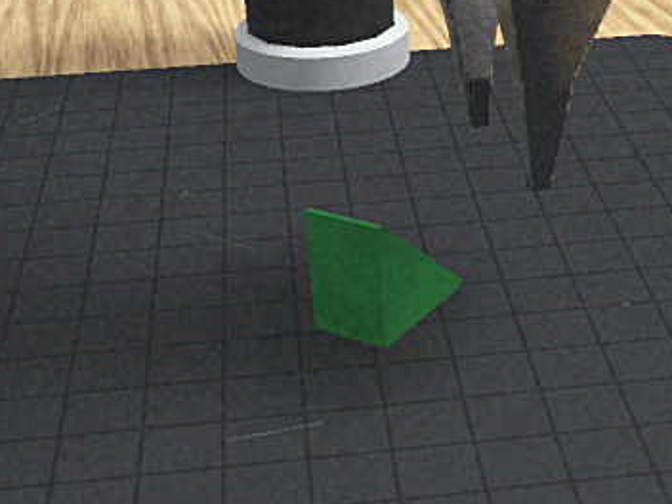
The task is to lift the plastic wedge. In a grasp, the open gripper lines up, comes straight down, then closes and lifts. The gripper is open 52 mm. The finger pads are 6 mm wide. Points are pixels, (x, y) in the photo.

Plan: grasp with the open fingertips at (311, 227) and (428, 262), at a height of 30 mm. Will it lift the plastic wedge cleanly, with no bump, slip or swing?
Yes
